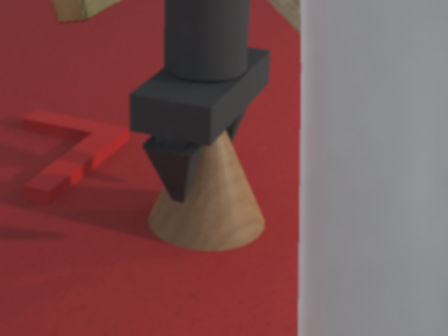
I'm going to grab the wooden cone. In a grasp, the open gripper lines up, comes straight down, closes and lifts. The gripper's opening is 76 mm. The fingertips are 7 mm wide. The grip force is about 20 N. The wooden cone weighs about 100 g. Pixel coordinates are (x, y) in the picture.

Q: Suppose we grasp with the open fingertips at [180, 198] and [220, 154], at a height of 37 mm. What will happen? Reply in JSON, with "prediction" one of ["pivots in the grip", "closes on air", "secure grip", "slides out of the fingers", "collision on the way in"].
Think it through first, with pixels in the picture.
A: Way in: clear.
The fingers overlap it by 40 mm from their tips.
Width at the pads: 50 mm
Once gripped, the pads press on it about 25° from head-on.
Weight: about 100 g
Center of mass: [207, 191], 3 mm horizontally from the middle of where it's gripped
The pads can hold that.
Answer: {"prediction": "secure grip"}
